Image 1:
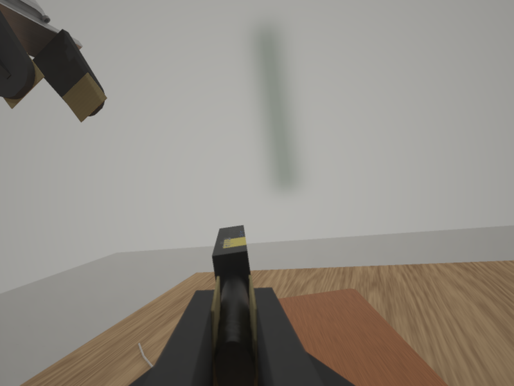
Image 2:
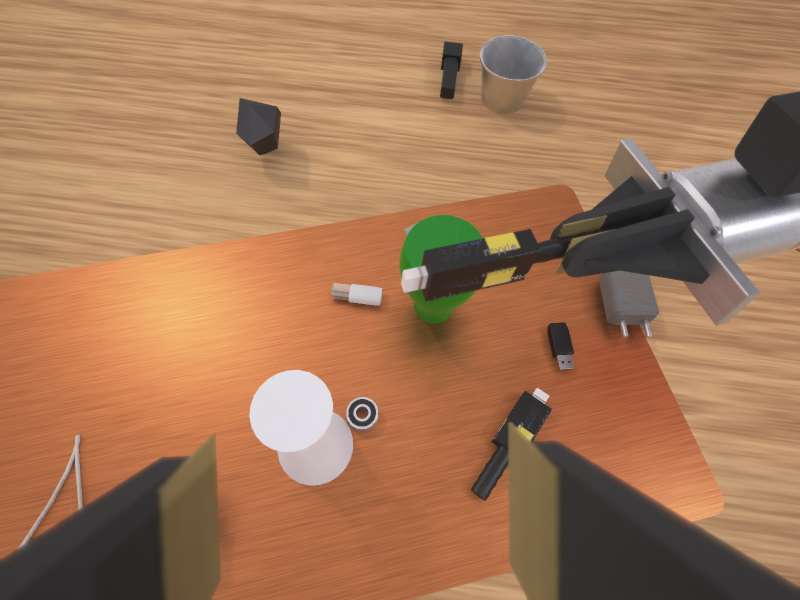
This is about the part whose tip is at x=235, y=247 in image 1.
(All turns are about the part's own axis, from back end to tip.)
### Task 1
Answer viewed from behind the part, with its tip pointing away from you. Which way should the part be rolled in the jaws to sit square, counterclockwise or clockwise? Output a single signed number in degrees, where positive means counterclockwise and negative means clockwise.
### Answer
-7

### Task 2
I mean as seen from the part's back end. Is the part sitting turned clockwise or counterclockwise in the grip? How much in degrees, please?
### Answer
7° counterclockwise
